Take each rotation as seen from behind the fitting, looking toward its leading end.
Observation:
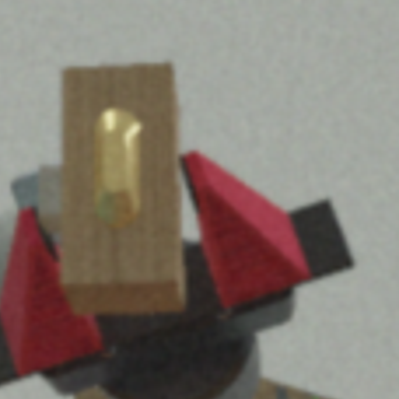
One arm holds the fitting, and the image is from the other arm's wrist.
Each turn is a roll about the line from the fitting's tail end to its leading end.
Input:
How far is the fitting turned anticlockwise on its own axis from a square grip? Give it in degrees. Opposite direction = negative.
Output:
17
